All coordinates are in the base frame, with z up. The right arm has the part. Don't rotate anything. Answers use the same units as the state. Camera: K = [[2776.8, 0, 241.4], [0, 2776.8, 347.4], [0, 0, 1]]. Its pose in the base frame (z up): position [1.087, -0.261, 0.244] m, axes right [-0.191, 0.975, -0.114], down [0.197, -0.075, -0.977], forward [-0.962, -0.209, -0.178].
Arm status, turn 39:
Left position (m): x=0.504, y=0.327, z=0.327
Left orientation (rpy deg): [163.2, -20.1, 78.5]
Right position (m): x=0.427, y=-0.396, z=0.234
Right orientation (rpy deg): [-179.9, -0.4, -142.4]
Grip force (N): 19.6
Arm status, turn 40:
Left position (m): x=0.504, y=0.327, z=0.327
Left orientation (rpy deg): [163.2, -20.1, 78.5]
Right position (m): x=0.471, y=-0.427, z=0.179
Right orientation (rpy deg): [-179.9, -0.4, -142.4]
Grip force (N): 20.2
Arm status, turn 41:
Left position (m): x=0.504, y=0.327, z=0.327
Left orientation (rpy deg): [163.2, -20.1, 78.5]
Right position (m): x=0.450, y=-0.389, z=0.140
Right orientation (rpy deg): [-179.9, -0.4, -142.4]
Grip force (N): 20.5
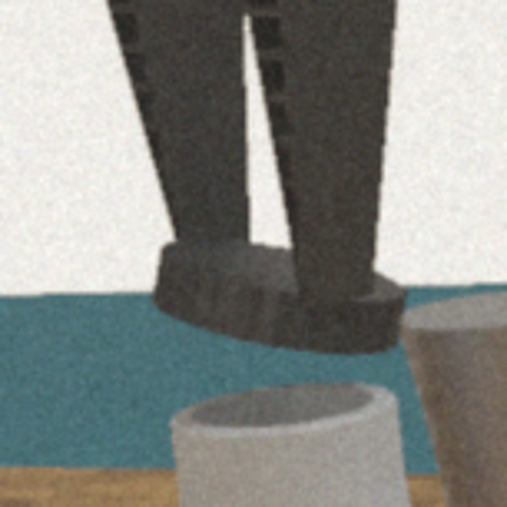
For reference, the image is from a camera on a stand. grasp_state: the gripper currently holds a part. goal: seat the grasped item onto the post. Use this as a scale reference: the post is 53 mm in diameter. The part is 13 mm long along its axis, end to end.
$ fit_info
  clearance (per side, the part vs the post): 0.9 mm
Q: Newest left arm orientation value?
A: [163.2, -20.1, 78.5]
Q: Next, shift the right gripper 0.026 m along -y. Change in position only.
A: x=0.000, y=-0.026, z=0.000
